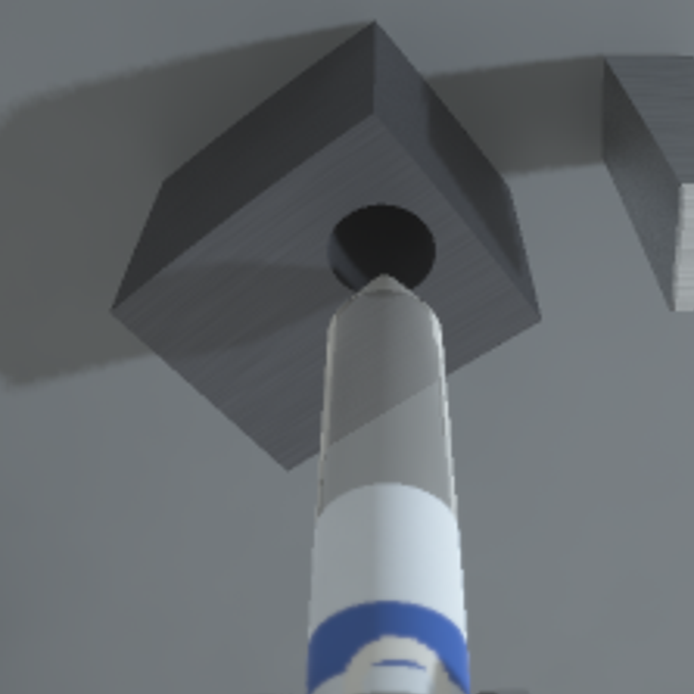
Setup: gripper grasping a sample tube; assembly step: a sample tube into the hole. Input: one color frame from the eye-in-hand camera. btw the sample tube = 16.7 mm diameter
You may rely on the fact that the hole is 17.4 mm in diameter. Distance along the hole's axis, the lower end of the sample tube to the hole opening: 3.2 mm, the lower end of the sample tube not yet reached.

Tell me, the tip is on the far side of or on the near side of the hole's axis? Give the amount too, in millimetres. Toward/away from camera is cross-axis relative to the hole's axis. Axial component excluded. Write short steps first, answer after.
Tip at [384, 286], hole at [381, 252]
Gap along the axis ≈ 3.2 mm
Pushed straight in, it lands at [384, 276]
Its miss has a component of 24.3 px to the far side
Scale that way ≈ 5.33 px/mm
Offset = 24.3 / 5.33 = 4.6 mm
Answer: 4.6 mm to the far side

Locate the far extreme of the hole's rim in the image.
[381, 297]

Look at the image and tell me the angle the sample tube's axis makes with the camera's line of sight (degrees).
31

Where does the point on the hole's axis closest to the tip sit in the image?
[381, 261]
